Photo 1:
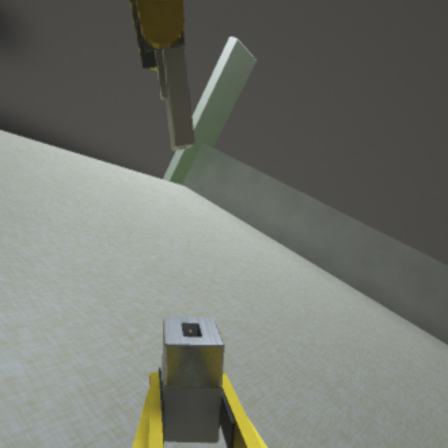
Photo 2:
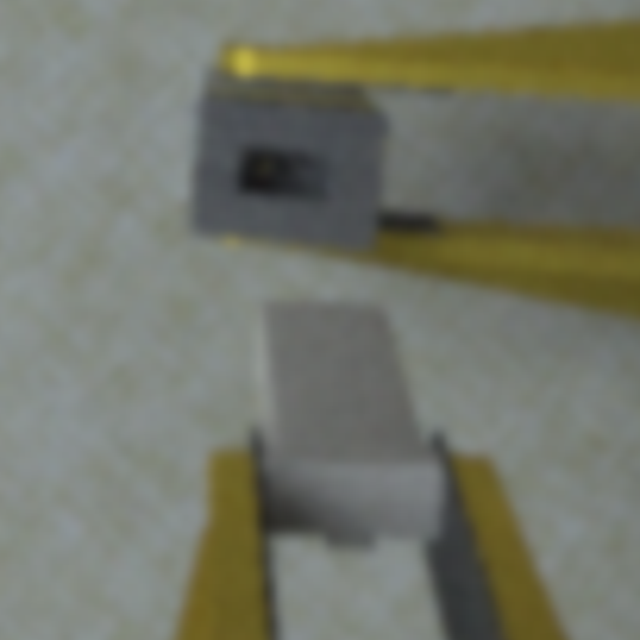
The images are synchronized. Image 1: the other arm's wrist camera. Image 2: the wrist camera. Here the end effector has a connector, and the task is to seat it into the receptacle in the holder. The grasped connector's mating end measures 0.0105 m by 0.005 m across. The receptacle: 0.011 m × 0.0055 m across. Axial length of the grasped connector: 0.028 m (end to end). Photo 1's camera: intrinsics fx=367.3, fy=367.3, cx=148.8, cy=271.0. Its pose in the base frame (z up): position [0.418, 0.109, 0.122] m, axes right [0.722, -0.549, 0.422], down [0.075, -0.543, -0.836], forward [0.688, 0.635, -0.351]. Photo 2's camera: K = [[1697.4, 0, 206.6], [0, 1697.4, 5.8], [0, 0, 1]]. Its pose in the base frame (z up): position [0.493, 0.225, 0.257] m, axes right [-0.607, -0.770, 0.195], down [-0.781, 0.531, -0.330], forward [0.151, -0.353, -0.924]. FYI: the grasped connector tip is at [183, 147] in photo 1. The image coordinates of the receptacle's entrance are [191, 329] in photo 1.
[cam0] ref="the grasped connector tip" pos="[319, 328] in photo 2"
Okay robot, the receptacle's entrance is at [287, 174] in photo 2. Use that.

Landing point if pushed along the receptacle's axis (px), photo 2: [282, 209]
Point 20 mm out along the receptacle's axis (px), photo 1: [194, 262]
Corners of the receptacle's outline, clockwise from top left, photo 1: [180, 322], [198, 323], [202, 337], [183, 336]
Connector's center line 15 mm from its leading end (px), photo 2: [335, 412]
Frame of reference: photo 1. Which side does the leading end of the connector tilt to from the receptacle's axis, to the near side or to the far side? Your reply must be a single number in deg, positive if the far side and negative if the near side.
+1
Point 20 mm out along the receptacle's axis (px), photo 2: [300, 209]
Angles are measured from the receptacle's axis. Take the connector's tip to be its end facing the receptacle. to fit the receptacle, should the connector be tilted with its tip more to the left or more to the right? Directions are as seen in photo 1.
left
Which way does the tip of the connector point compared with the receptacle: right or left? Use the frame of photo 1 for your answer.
Right
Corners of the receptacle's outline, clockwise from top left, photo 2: [241, 146], [338, 154], [333, 202], [237, 193]
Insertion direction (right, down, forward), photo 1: [-0.01, 0.97, 0.23]
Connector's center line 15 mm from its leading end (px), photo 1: [175, 86]
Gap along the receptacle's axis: 50.5 mm
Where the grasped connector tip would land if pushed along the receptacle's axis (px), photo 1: [177, 329]
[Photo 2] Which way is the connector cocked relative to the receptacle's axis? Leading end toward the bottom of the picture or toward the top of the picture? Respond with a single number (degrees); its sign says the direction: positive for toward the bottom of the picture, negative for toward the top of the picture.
-9
